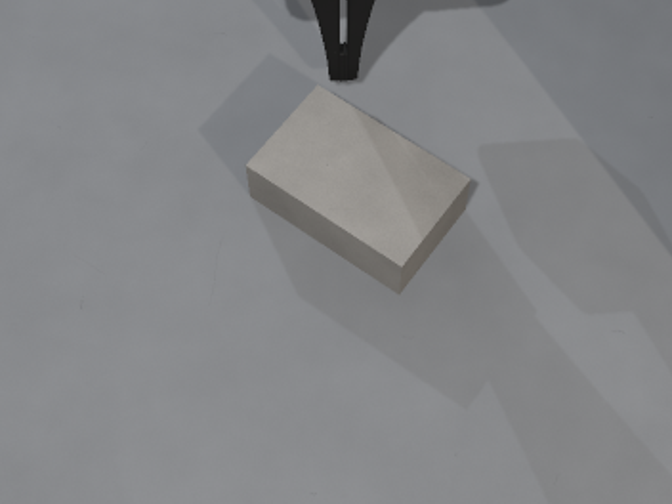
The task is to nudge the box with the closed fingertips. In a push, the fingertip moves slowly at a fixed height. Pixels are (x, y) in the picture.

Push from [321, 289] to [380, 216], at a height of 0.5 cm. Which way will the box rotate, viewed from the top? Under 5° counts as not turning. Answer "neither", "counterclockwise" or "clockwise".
counterclockwise
